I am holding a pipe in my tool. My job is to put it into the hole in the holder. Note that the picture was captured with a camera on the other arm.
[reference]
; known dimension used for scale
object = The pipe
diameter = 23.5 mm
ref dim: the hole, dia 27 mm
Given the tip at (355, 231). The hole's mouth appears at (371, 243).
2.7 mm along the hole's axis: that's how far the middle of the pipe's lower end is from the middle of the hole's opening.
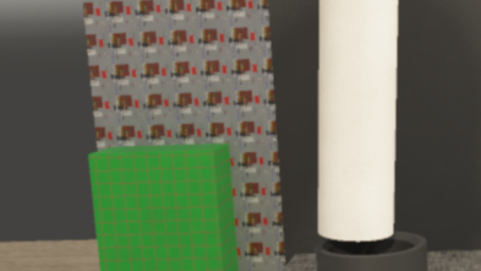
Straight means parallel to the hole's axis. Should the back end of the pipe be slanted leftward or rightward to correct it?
It should be slanted leftward.
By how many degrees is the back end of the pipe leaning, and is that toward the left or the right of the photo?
4°, toward the right.
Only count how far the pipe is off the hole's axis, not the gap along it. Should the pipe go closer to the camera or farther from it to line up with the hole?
Closer
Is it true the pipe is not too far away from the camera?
No
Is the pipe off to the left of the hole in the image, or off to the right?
It's off to the left.
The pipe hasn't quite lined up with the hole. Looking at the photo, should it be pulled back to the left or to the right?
It should be pulled back to the right.
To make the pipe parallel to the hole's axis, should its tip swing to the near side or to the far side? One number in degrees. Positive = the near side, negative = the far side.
1
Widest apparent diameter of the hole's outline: 87 px
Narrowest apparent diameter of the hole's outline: 20 px
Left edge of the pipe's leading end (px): (318, 231)
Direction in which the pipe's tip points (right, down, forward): [-0.02, 0.99, 0.17]
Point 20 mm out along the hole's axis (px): (367, 179)
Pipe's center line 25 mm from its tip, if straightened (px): (351, 152)
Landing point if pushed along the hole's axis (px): (356, 240)
